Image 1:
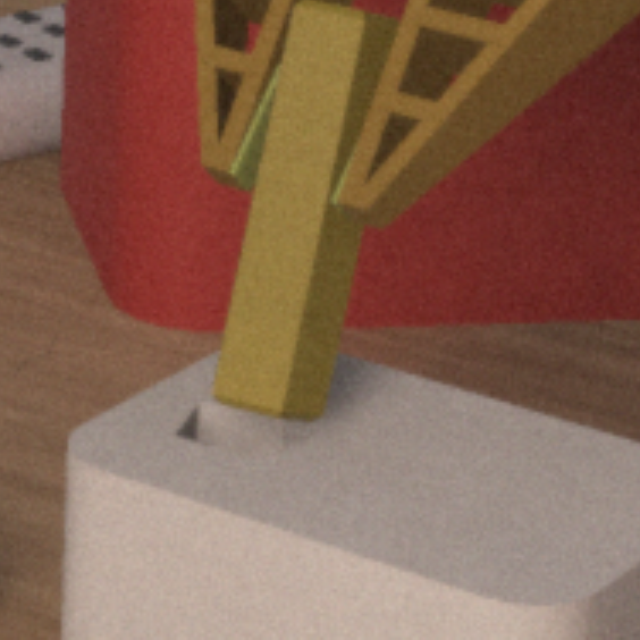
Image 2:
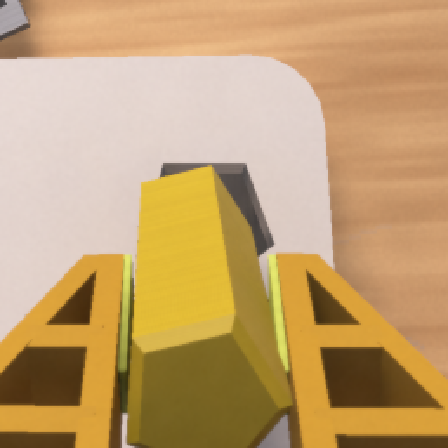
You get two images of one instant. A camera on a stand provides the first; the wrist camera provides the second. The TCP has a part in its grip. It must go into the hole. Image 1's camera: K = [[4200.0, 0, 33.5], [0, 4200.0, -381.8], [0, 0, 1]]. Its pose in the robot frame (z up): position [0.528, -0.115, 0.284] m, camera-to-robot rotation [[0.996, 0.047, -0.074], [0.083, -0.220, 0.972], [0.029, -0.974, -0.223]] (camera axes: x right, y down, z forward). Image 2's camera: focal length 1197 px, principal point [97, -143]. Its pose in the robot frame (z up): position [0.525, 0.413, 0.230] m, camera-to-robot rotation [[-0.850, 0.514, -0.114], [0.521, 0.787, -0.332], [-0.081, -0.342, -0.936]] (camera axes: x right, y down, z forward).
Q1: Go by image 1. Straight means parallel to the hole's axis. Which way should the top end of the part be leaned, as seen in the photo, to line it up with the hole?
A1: Left
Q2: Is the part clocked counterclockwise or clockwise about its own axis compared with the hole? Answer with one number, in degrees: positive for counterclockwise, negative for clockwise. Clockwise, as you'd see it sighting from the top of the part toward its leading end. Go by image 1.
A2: 13
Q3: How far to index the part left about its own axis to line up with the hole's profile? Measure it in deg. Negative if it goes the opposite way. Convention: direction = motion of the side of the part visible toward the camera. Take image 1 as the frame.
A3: 13
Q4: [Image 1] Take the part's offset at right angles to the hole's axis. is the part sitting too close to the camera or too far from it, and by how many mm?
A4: too close to the camera, 1.4 mm
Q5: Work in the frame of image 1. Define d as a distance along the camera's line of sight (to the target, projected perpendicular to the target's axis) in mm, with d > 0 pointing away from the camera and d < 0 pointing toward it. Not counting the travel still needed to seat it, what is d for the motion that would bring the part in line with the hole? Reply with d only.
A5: 1.4
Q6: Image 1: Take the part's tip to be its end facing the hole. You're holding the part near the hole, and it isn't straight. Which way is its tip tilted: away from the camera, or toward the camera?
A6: toward
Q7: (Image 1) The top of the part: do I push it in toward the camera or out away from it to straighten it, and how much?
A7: In toward the camera, 18 degrees
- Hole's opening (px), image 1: [244, 427]
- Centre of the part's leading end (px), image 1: [260, 410]
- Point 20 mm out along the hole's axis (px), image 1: [250, 286]
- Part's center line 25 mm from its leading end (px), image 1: [299, 223]
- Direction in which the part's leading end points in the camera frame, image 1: [-0.21, 0.97, -0.08]
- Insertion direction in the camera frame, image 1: [-0.03, 0.97, 0.22]
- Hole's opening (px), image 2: [206, 221]
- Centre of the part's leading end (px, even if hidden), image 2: [188, 219]
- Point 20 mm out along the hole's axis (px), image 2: [206, 212]
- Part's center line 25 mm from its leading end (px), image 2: [193, 286]
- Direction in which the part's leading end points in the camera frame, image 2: [0.05, -0.01, 1.00]
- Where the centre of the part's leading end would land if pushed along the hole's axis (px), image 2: [188, 221]
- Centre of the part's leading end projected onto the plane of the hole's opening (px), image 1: [259, 432]
